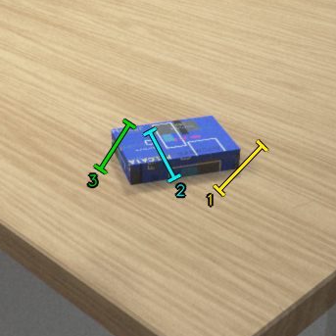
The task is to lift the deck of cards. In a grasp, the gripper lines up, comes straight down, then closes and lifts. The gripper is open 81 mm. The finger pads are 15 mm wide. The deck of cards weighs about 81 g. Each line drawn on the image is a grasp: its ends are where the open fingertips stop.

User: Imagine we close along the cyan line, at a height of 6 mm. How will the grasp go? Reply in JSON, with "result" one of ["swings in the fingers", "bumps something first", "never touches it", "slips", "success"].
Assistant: {"result": "success"}
